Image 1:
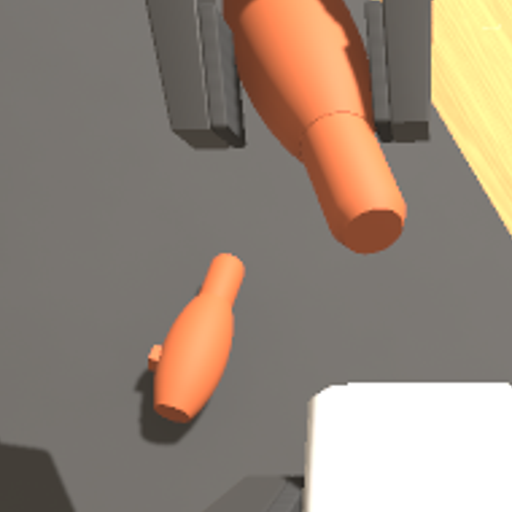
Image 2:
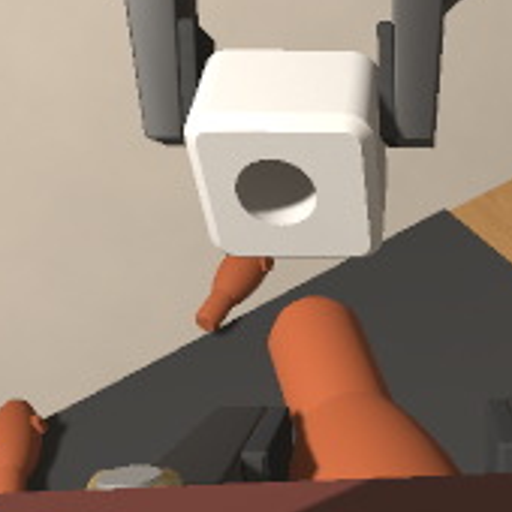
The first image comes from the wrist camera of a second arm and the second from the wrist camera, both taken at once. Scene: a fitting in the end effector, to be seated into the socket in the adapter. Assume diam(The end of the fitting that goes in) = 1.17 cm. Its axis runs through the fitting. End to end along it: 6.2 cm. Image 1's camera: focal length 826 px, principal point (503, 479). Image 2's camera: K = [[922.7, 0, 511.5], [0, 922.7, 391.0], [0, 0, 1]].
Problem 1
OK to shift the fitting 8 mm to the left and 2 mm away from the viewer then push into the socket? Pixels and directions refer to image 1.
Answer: No. That move goes the wrong way. Swing the fitting's back end 19° to the right, pivoting on its tip. Shift the fitting 8 mm to the right and 2 mm away from the viewer. Then slide it straight in.
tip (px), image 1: (373, 231)
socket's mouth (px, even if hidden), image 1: (434, 424)
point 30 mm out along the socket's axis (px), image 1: (431, 246)
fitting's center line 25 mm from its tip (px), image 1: (324, 114)
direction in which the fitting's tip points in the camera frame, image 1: [0.37, 0.85, -0.37]
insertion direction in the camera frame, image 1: [0.05, 0.91, -0.42]
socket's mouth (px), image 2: (276, 193)
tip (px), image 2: (310, 324)
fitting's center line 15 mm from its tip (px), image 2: (341, 409)
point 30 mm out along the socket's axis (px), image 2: (247, 334)
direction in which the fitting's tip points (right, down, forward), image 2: [-0.37, -0.70, 0.61]
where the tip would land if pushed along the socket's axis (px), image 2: (331, 179)
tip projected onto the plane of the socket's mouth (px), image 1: (369, 416)
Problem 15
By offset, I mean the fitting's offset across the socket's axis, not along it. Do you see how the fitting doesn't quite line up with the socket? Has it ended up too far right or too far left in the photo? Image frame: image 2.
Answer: It's ended up too far right.
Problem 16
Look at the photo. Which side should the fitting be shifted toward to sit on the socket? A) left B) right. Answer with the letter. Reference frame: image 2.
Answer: A
